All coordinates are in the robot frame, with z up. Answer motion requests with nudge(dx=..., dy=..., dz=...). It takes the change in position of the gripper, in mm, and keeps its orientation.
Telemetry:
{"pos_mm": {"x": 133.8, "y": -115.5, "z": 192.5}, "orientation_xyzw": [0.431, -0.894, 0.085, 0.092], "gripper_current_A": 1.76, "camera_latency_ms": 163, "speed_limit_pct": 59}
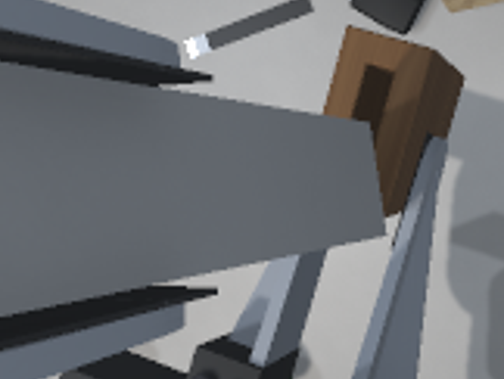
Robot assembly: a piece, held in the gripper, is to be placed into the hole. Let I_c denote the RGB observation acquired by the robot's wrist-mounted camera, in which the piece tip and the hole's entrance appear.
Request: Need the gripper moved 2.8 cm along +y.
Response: nudge(dx=0.0, dy=28.0, dz=0.0)
